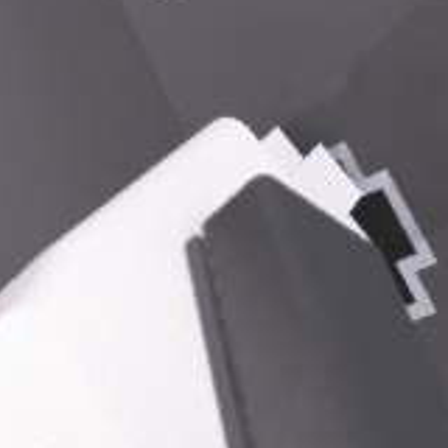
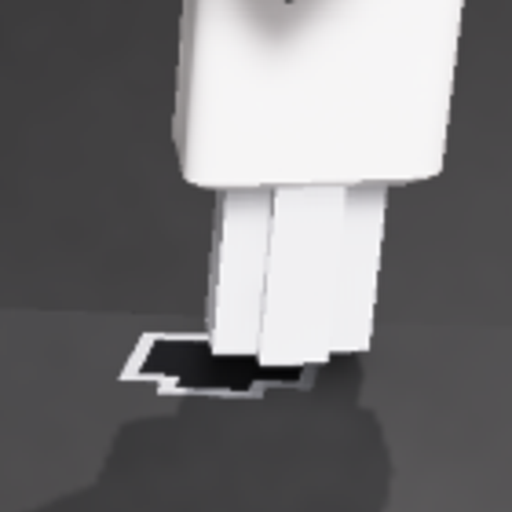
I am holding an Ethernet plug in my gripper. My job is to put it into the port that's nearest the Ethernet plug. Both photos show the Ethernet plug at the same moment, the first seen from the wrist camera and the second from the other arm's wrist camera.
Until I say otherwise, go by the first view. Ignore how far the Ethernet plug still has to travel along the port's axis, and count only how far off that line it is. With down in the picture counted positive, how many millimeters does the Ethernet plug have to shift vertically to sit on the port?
3.0 mm
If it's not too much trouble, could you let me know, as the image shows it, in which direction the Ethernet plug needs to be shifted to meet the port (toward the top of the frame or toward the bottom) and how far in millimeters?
Toward the bottom of the frame, 3.0 mm
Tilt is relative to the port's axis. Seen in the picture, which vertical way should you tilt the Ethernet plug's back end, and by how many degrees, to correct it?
Down, 2°
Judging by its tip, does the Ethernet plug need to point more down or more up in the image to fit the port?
up
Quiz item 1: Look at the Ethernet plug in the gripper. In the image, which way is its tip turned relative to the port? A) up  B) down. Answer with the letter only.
B
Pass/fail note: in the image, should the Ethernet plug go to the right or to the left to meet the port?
To the right
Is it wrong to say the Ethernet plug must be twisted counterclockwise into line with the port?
Yes
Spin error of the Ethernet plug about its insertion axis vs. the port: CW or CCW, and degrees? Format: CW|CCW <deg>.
CCW 15
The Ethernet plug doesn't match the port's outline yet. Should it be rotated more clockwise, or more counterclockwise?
It should be rotated more clockwise.
